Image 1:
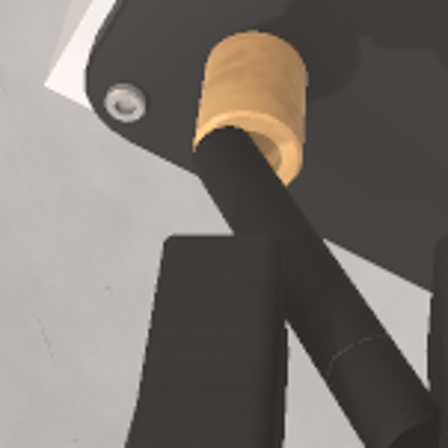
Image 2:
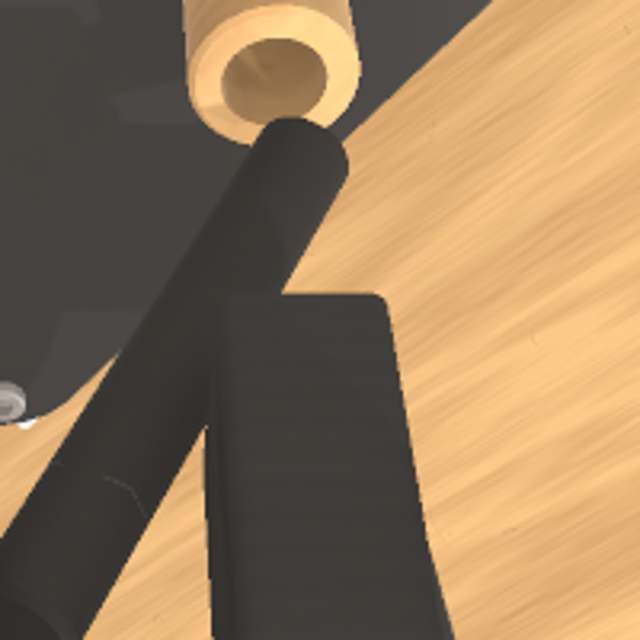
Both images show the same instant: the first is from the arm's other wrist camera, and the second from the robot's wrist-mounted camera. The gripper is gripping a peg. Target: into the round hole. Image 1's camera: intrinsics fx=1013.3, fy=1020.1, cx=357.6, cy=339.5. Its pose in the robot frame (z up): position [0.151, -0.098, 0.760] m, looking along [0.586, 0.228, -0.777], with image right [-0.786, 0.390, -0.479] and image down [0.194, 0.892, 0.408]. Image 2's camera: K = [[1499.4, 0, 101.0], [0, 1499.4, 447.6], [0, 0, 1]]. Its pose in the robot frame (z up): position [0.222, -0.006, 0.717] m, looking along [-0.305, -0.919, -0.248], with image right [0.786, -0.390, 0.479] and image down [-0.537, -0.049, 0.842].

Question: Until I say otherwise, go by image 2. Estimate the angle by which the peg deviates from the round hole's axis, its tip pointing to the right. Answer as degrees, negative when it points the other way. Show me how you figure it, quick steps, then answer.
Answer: Tip at [305, 151]
30 mm back along its center line: [92, 504]
If it were straight, that would be at [357, 537]
The difference has a component of 260.7 px to the left
At about 19.48 px/mm, that's 260.7 / 19.48 = 13.4 mm
Its rear end leans asin(13.4 / 30) = 27° that way, so its tip points to the right
Answer: 27
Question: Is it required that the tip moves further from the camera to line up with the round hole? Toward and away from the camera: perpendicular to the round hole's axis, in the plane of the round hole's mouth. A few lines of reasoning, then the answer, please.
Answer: Image 2: tip at [305, 151], round hole at [273, 82]
Image 1: tip at [220, 151], round hole at [247, 157]
Let g be the gap along the axis, d the offset away from image 2's camera, and s the offset to the right in image 2
s ≈ 1.4 mm
In image 2 it looks 4.5 mm out along the axis: 0.61 g + 0.79 d - 0.01 s = 4.5
In image 1 it looks -0.3 mm out along the axis: 0.66 g - 0.71 d + 0.27 s = -0.3
Solving: g = 2.8 mm, d = 3.6 mm
Answer: no
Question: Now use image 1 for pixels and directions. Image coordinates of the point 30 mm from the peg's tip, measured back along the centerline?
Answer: [363, 368]
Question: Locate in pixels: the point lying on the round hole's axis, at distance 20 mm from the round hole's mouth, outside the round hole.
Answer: [231, 312]
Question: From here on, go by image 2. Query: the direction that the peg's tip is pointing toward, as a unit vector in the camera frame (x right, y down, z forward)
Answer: [0.45, -0.72, 0.53]
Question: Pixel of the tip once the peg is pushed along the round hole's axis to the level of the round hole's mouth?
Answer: [302, 123]
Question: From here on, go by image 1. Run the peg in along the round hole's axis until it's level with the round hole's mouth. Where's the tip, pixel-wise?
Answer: [223, 131]
